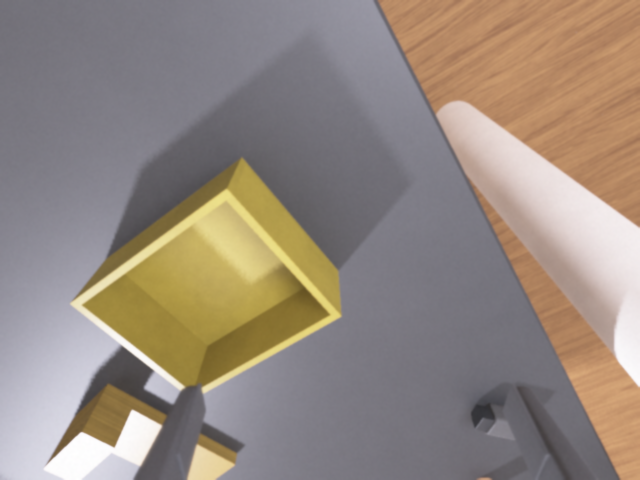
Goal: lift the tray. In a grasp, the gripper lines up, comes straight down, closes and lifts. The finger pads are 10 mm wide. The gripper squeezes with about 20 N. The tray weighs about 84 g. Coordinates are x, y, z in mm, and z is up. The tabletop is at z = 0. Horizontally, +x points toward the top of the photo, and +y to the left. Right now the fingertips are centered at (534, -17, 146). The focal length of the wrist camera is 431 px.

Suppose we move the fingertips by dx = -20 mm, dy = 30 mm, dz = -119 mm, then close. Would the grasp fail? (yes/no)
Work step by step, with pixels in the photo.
Open fingertips: (205, 239) and (356, 239)
Their height above the table: 27 mm
Way in: clear.
The fingers overlap it by 17 mm from their tips.
Width at the pads: 12 mm
Once gripped, the pads press on it head-on.
Weight: about 84 g
Center of mass: (217, 280), 53 mm horizontally from the middle of where it's gripped
The pads can hold that.
Answer: no

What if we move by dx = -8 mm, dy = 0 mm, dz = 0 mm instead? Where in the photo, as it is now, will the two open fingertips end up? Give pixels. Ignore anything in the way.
(207, 416) and (500, 417)
